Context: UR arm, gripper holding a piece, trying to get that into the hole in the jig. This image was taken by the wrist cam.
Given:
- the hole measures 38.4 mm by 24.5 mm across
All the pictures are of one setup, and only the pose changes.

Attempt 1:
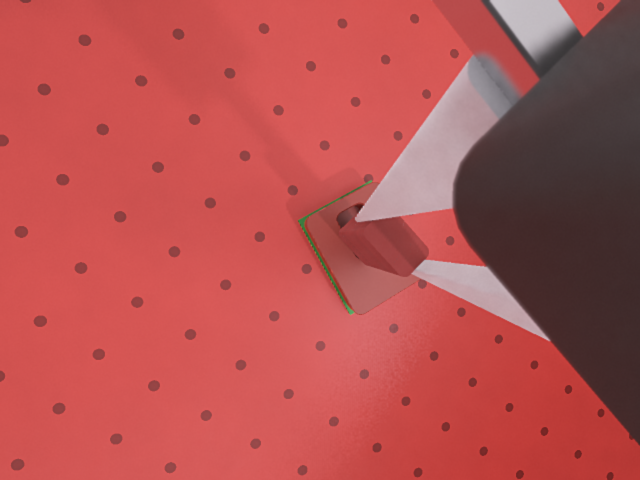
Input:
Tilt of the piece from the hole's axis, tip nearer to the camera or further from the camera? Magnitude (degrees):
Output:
0 degrees
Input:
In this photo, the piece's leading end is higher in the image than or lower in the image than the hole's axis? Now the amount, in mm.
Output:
Lower, 7.7 mm
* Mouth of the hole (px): (360, 230)
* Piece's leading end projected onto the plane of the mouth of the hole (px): (361, 240)
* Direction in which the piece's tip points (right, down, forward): [-0.14, -0.01, 0.99]
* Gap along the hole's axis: 2.3 mm

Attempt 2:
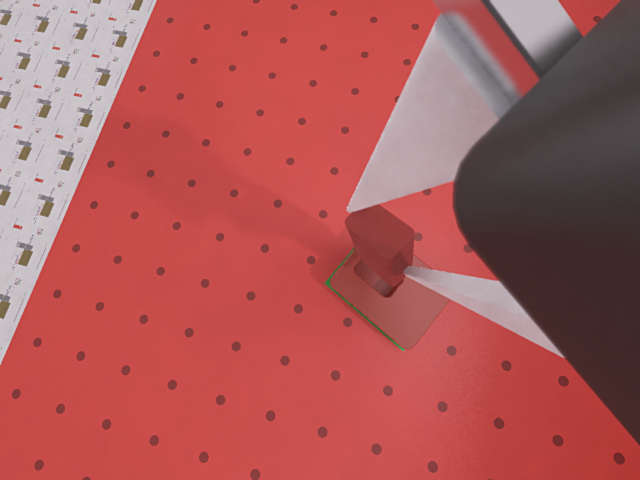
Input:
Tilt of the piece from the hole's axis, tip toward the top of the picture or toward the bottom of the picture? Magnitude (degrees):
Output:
Down, 14 degrees
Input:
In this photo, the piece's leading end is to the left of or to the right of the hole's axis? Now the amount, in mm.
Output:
Left, 1.0 mm
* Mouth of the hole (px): (378, 273)
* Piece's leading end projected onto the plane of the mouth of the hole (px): (377, 264)
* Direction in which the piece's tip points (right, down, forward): [0.30, 0.40, 0.86]
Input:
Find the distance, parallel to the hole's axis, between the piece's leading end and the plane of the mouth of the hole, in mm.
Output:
Can't tell exactly when looking along the axis: about 26 to 50 mm. A look from the side would settle it.

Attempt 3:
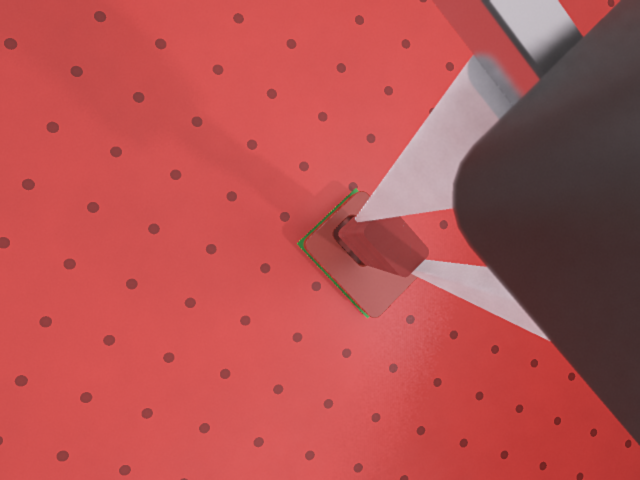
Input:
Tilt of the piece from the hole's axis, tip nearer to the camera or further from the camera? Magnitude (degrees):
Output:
0 degrees
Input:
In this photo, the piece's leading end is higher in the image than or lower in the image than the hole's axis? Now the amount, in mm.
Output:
0.0 mm
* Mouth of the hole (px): (357, 240)
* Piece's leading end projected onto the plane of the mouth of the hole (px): (357, 240)
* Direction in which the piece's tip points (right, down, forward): [-0.14, -0.01, 0.99]
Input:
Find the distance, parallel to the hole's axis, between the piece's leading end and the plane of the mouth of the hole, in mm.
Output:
Can't tell exactly from this far: about 8 to 30 mm. A closer look would settle it.

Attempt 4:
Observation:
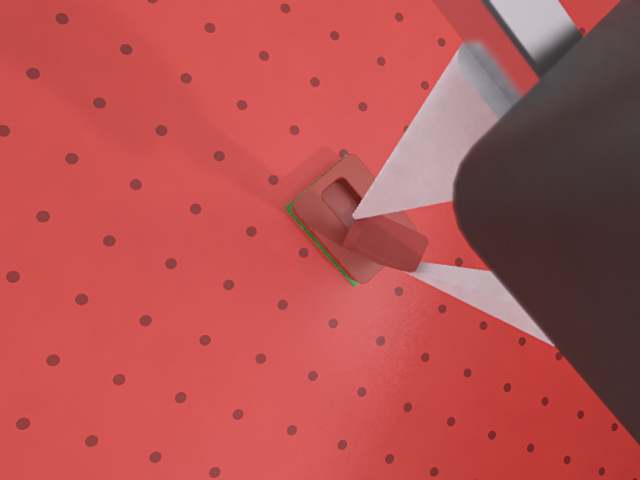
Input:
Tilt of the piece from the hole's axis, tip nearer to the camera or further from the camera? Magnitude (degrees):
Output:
Further, 9 degrees
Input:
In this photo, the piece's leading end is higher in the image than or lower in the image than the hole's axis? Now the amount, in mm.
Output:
Lower, 34.1 mm
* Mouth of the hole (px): (346, 203)
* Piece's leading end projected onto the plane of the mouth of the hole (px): (364, 243)
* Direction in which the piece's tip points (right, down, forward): [-0.01, 0.03, 1.00]
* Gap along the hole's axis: 8.4 mm

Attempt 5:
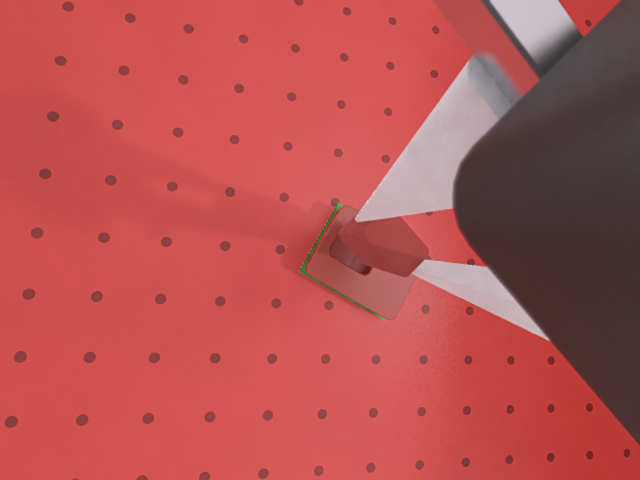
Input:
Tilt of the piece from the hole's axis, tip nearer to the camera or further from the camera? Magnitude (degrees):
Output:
Further, 1 degree
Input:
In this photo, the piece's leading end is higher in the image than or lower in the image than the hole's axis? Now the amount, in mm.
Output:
Higher, 8.9 mm
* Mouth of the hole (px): (354, 252)
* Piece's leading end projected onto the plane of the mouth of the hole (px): (354, 242)
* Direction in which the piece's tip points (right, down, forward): [-0.14, -0.01, 0.99]
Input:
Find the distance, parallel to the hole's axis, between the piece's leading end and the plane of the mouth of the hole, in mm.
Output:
Can't tell exactly from this far: about 16 to 39 mm. A closer look would settle it.
